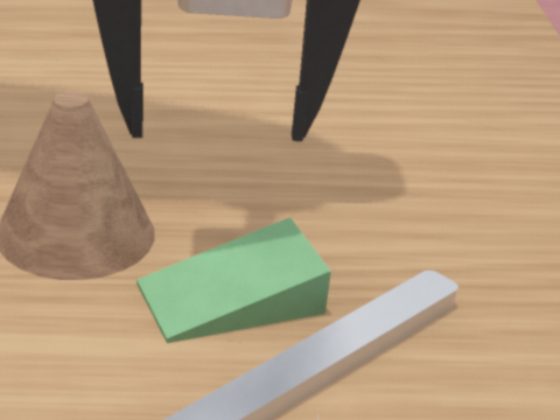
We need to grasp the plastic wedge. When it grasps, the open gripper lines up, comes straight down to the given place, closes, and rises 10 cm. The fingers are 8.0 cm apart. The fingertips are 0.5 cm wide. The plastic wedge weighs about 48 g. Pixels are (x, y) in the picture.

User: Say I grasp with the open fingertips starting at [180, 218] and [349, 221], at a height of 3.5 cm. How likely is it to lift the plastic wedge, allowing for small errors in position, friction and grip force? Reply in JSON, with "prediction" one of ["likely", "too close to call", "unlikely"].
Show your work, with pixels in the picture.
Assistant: Way in: clear.
Between the pads: nothing. They close 1.1 cm short of it.
Answer: {"prediction": "unlikely"}
